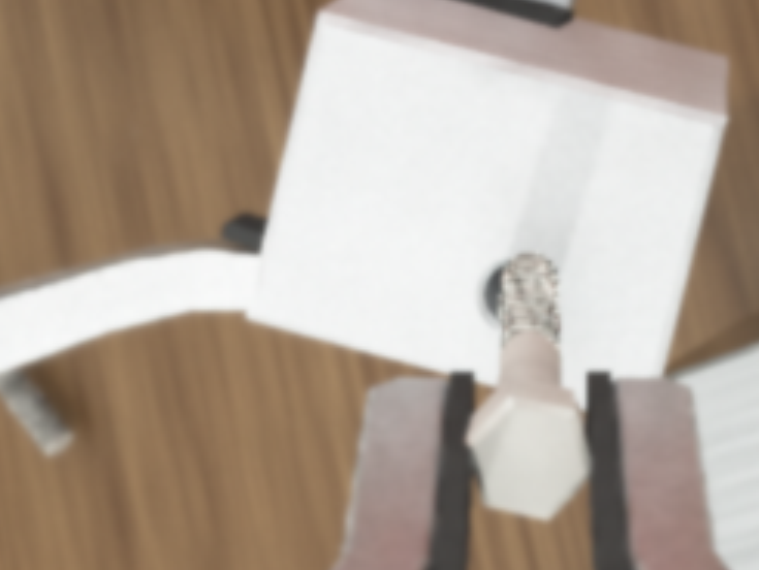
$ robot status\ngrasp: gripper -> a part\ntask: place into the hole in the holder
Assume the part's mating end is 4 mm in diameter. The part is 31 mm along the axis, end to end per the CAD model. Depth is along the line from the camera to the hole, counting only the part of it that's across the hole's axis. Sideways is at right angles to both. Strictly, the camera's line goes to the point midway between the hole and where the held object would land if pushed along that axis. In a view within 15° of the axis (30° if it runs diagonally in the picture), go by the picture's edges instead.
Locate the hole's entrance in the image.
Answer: [514, 296]

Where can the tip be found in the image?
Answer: [530, 278]

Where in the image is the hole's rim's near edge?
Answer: [525, 267]

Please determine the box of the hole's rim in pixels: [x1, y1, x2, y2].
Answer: [482, 265, 545, 328]

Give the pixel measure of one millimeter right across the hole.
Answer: 14.2

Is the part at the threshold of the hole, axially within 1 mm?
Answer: Yes

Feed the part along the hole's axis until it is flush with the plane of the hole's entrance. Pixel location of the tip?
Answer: [530, 276]

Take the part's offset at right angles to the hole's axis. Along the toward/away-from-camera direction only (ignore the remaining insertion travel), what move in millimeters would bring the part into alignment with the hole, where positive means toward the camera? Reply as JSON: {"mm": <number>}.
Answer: {"mm": -1.8}

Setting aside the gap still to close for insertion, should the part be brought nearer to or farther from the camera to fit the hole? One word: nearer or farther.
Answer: farther

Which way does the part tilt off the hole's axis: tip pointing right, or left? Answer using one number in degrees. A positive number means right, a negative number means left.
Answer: -6
